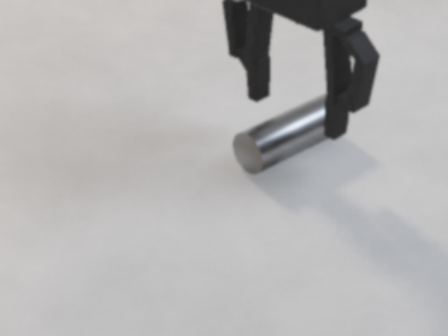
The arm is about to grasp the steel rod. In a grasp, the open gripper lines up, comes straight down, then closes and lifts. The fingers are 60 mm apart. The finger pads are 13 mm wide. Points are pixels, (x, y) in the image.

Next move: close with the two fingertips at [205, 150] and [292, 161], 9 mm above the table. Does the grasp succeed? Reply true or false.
false
